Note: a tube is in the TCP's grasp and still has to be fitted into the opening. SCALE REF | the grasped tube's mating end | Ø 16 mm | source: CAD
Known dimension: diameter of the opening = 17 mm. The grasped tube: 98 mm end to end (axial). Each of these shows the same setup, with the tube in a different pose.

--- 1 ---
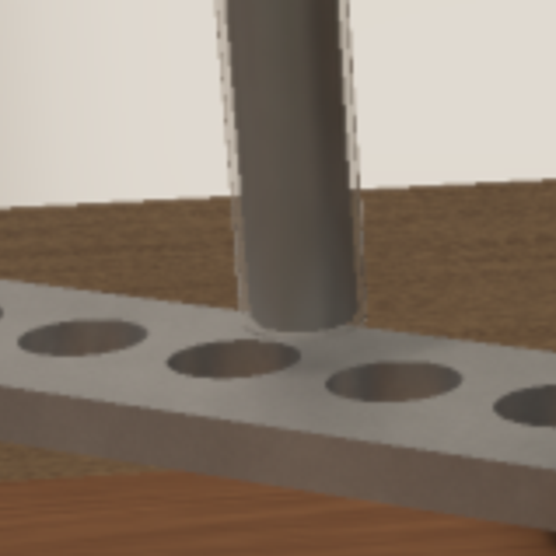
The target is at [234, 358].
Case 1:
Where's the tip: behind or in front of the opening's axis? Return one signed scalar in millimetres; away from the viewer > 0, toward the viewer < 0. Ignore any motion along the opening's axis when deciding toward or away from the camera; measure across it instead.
-2.0
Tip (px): [304, 325]

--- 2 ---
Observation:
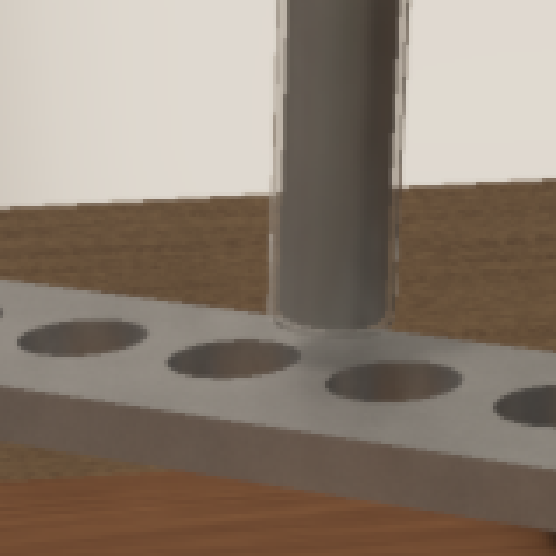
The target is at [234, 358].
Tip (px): [331, 323]

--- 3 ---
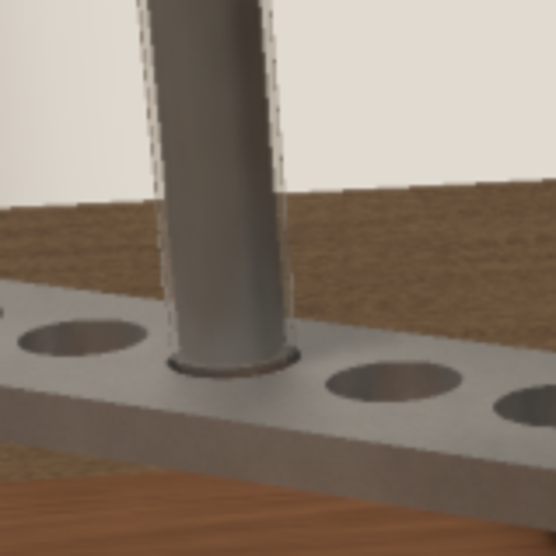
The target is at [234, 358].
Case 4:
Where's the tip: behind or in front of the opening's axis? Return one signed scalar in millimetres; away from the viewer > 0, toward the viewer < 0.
0.0
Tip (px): [233, 357]

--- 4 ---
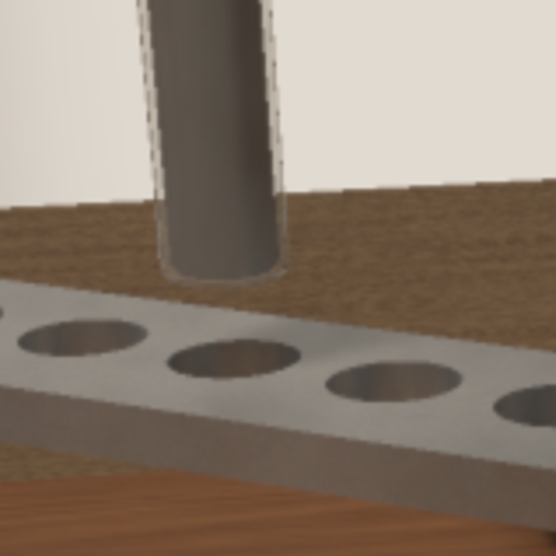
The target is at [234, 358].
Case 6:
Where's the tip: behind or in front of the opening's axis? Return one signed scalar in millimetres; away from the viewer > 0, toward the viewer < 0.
-0.5
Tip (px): [226, 273]

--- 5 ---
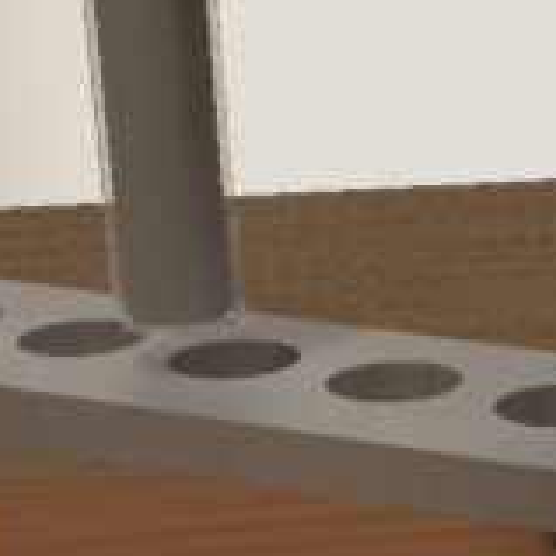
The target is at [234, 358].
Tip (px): [179, 320]

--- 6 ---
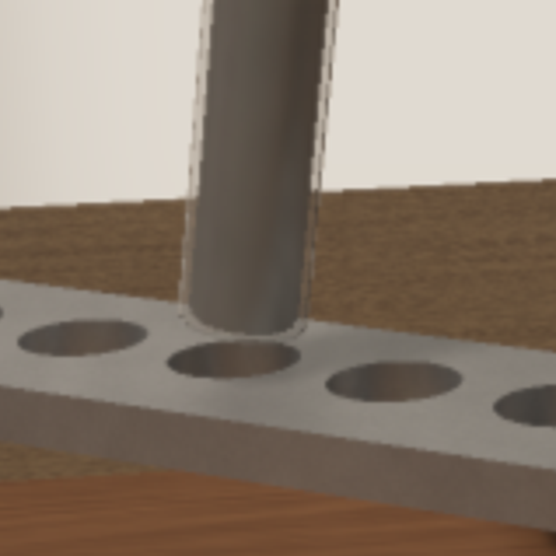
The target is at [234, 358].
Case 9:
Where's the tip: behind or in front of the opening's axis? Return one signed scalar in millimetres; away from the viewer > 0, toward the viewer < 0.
-4.4
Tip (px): [242, 325]

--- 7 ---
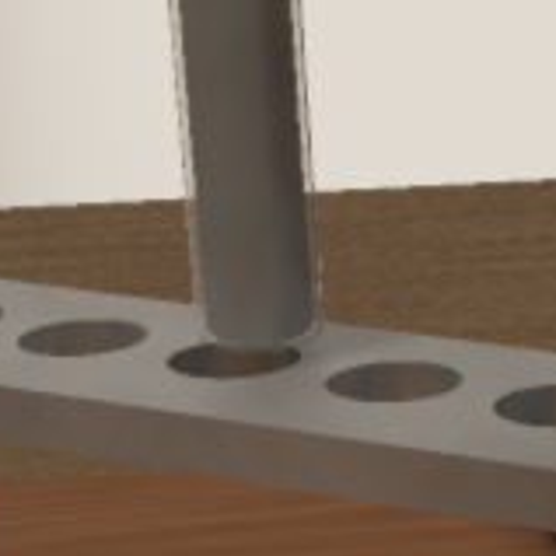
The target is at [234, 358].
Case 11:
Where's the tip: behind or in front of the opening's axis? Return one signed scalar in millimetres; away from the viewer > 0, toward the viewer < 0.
1.3
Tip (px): [261, 336]

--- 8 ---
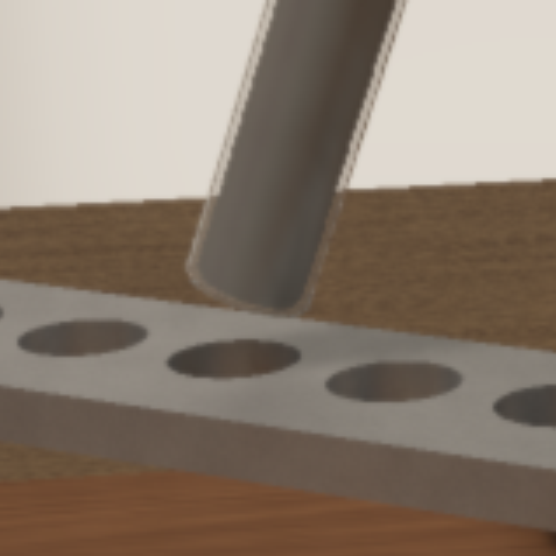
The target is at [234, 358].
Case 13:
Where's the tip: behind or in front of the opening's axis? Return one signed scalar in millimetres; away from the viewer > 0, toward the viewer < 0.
-0.6
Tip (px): [245, 294]
